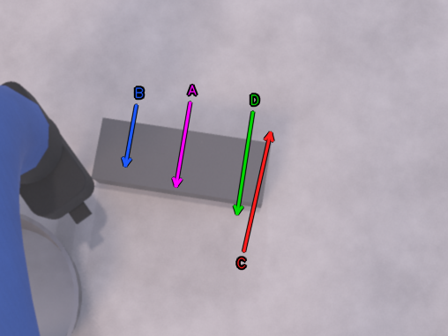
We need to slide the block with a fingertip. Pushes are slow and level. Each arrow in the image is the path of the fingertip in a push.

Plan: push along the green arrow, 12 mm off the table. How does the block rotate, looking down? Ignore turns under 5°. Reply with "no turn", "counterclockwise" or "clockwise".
clockwise

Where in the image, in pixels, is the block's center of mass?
[183, 163]

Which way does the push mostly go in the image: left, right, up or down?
down
